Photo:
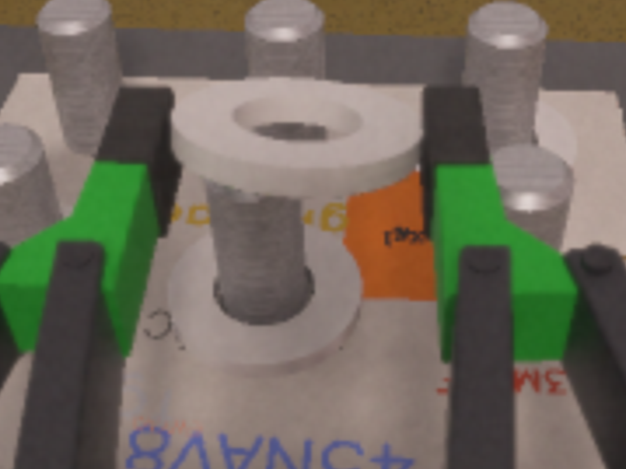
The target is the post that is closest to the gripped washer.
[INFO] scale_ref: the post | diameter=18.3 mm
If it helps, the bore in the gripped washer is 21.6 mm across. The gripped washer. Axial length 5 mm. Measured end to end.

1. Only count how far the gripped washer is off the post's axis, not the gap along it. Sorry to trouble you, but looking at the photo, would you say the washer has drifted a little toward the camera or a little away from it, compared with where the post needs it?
toward
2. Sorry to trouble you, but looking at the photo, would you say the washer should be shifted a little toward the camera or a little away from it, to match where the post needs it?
away
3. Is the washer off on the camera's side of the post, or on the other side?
the camera's side
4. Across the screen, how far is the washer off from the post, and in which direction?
8.2 mm to the right
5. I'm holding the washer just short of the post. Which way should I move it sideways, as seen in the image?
Left.
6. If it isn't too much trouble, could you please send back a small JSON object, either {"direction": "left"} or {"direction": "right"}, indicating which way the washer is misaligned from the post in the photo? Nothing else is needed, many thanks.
{"direction": "right"}
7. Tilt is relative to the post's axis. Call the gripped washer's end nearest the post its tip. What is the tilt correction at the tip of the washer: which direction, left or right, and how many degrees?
Right, 7°
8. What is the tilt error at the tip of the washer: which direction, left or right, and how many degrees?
Left, 7°
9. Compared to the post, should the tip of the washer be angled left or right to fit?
Right.
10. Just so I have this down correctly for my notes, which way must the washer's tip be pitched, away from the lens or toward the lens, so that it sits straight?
Away
